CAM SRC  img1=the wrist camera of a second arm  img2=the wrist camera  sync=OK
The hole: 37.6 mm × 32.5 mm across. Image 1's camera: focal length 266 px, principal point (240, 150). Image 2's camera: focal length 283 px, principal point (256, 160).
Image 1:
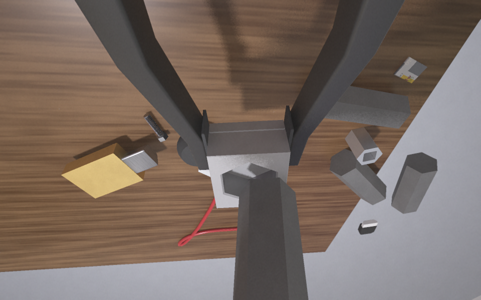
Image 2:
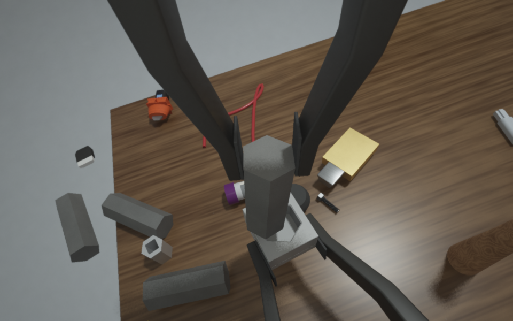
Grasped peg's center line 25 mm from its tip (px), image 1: (267, 230)
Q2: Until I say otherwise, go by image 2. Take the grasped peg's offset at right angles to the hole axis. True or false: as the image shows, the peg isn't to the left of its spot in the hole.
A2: False
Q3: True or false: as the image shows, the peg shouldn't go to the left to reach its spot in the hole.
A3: True
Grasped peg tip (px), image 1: (266, 193)
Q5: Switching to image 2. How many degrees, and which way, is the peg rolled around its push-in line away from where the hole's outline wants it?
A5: 24° clockwise.
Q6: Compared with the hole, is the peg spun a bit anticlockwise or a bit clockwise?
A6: clockwise
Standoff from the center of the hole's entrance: 3 mm
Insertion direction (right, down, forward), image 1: [-0.03, -0.70, 0.71]
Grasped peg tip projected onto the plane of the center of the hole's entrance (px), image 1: (266, 189)
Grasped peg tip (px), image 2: (264, 219)
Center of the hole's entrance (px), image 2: (279, 222)
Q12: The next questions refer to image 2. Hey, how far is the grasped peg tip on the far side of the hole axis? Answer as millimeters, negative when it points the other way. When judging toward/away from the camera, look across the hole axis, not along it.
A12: 1
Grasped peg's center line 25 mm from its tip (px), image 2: (265, 205)
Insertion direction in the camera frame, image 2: [0.06, 0.57, 0.82]
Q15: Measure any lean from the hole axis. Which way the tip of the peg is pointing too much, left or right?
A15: It points too much to the left.
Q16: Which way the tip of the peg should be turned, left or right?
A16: It should be turned to the right.
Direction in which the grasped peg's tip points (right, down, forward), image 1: [0.05, -0.71, 0.71]
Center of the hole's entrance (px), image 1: (249, 183)
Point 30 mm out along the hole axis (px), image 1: (252, 227)
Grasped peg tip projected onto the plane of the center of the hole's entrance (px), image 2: (264, 221)
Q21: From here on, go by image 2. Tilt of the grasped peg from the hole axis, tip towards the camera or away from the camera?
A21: Towards
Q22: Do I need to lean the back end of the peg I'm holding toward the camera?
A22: Yes.
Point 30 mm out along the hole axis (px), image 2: (279, 206)
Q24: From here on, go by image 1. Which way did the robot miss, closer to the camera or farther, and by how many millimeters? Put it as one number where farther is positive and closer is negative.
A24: +7 mm
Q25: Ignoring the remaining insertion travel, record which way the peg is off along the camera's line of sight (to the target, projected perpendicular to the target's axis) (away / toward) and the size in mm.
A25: Away, 7 mm
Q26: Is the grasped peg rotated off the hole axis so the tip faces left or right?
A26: Right
